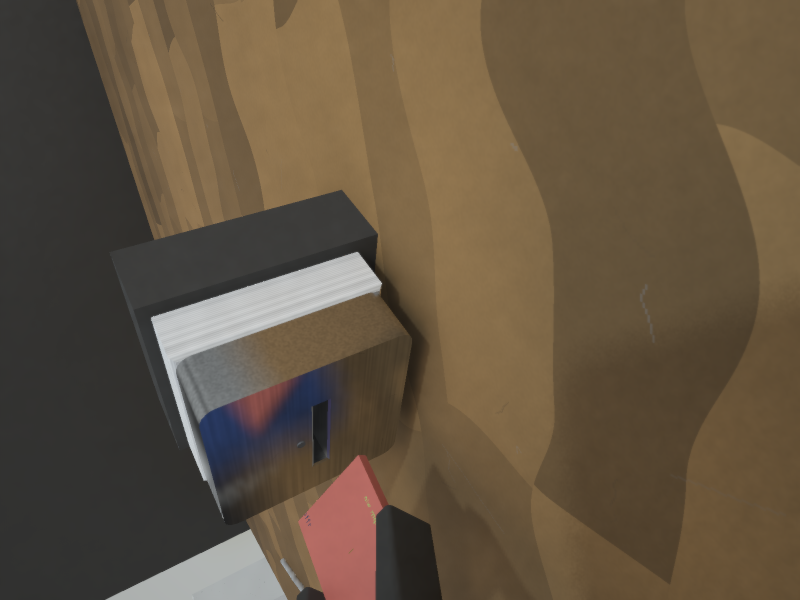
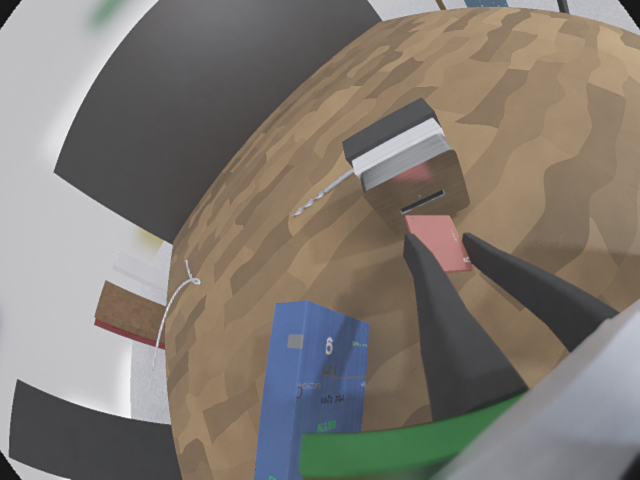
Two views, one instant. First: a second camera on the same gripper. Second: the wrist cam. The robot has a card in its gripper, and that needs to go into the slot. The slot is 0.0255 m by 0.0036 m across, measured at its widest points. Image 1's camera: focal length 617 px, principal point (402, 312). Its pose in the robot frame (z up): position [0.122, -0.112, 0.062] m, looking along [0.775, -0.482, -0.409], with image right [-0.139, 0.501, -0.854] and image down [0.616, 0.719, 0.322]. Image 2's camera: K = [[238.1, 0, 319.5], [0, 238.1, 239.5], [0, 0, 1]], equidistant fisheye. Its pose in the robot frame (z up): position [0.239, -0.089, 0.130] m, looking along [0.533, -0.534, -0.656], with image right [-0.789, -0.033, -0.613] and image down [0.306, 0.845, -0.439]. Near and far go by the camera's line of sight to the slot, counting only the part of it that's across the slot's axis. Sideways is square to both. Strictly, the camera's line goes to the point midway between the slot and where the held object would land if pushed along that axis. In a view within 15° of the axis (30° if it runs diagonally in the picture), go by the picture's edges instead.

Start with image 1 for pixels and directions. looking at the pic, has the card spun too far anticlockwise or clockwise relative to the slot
clockwise
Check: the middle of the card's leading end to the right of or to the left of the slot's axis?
left
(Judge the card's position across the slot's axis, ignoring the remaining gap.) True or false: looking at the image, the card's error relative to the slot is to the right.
False
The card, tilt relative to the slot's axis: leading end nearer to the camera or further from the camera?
further
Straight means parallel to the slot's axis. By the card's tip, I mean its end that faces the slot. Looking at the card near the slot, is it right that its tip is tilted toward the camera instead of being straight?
No
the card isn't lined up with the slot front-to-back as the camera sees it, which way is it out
forward, toward the camera
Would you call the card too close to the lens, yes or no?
Yes
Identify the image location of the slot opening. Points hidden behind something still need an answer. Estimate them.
(321, 434)
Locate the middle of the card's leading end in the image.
(330, 488)
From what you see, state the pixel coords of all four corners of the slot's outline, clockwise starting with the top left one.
(313, 407), (328, 400), (327, 459), (314, 465)
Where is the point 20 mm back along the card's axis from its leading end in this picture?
(365, 574)
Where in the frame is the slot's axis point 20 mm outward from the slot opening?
(362, 507)
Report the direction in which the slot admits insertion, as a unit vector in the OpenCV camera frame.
[-0.51, -0.67, 0.54]
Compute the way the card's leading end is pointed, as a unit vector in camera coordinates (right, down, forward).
[-0.41, -0.68, 0.61]
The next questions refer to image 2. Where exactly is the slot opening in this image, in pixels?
(422, 202)
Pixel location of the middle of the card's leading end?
(427, 216)
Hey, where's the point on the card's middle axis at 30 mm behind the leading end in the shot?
(447, 267)
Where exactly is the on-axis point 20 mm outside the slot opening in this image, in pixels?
(433, 232)
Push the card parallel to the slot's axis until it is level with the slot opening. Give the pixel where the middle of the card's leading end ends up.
(420, 197)
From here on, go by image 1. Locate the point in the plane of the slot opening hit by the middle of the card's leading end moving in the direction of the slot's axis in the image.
(305, 441)
